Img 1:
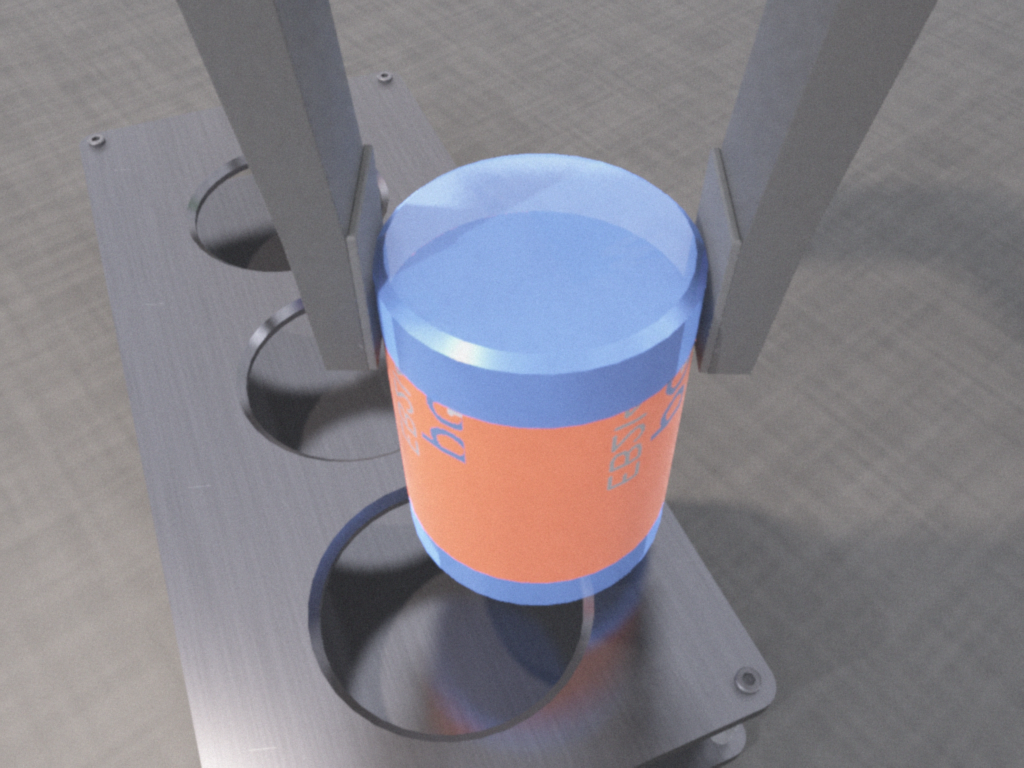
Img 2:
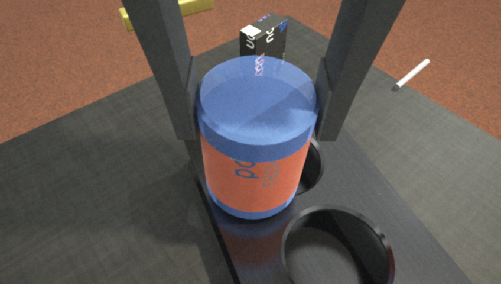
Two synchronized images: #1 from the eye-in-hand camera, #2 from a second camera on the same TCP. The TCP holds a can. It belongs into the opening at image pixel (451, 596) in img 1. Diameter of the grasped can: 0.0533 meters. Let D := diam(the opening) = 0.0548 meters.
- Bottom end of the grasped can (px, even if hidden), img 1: [536, 497]
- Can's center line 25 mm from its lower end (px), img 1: [537, 423]
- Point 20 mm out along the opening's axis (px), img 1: [446, 548]
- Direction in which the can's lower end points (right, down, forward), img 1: [0.01, 0.67, 0.74]
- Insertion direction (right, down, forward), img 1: [-0.01, 0.64, 0.77]
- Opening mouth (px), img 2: [278, 157]
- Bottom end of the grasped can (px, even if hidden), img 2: [251, 178]
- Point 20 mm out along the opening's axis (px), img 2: [281, 137]
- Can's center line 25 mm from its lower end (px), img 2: [253, 153]
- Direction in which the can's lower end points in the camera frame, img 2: [-0.03, 0.60, 0.80]
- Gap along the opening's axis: 0.6 cm
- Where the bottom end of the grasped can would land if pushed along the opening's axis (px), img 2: [251, 184]
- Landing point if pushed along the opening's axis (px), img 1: [535, 512]

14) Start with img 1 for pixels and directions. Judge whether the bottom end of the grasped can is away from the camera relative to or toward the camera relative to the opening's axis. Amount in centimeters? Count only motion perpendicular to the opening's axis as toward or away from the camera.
Away, 2.0 cm

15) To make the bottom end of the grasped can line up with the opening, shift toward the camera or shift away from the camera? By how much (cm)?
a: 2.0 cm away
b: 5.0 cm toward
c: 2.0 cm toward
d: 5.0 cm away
c

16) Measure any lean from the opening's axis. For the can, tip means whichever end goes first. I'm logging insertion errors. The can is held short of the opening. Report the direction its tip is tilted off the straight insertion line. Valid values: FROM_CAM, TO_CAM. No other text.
TO_CAM

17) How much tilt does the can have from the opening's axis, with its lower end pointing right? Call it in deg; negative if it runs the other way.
1
